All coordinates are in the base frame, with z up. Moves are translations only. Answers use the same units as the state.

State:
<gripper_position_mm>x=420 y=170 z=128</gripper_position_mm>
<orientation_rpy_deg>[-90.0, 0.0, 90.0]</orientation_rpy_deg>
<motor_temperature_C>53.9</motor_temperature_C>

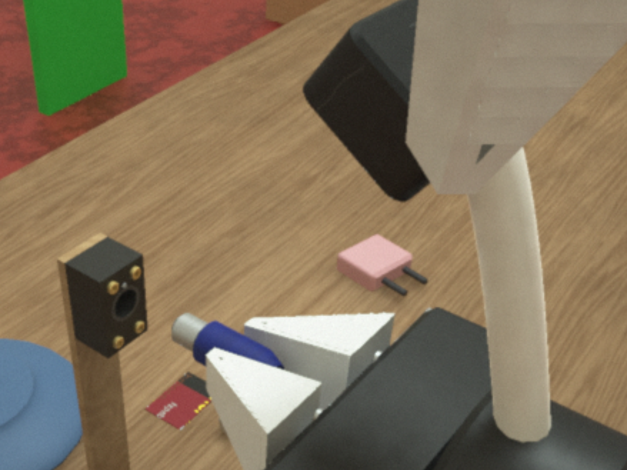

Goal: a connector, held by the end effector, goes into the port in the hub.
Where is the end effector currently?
x=420 y=170 z=128
